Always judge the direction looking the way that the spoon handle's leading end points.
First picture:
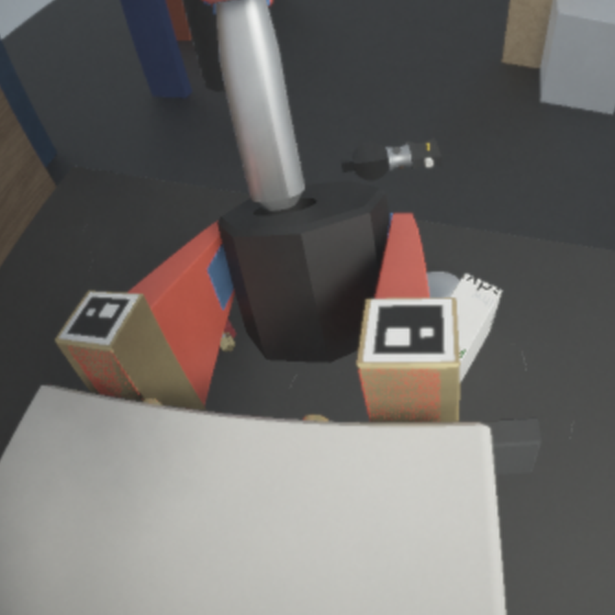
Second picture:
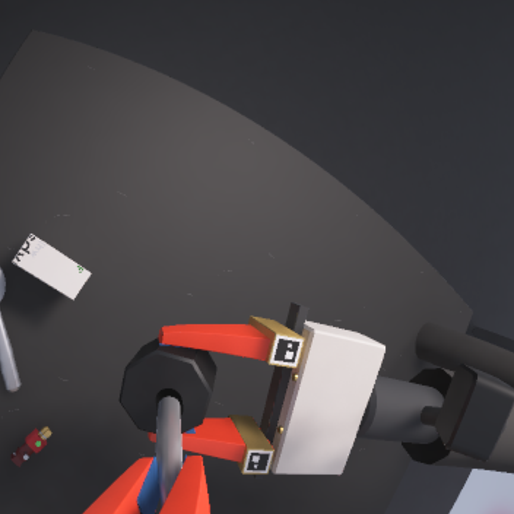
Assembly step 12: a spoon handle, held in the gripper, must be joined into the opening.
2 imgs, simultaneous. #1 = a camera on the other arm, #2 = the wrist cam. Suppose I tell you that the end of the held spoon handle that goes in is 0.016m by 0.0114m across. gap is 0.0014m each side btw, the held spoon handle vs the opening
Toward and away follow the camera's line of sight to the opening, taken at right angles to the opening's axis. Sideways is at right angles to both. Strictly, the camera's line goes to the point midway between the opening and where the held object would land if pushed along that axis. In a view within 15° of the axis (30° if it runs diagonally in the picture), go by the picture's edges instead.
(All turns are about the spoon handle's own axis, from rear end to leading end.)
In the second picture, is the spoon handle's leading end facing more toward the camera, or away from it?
away

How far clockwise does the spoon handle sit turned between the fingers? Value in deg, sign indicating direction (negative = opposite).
8

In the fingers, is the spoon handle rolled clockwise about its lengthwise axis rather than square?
yes
